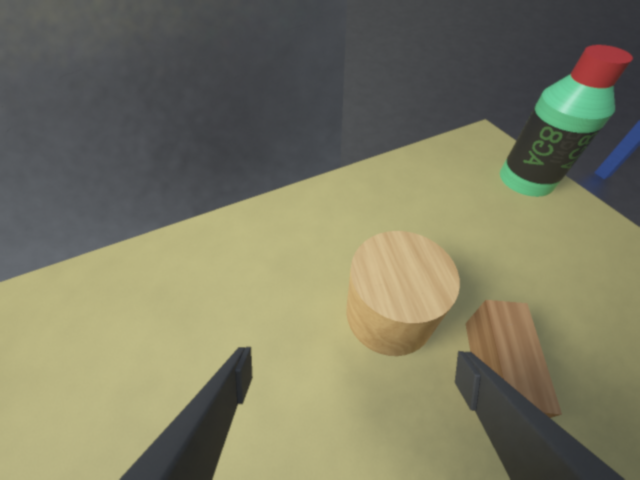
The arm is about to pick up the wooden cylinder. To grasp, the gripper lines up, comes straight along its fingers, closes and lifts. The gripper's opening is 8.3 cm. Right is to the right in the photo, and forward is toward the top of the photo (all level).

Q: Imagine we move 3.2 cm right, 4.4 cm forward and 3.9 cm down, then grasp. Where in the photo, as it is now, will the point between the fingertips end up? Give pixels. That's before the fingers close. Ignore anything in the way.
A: (397, 305)

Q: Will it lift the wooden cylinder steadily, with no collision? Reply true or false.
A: true

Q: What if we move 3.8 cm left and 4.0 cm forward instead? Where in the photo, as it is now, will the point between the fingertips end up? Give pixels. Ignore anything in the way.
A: (270, 279)
